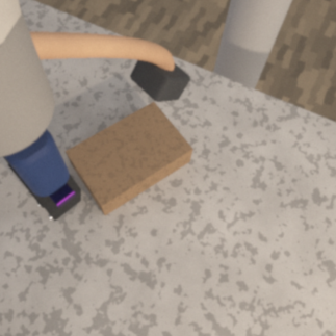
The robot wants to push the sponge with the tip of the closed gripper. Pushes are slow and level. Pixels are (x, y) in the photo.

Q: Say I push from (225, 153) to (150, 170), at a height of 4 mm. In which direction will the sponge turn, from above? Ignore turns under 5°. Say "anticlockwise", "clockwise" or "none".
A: clockwise
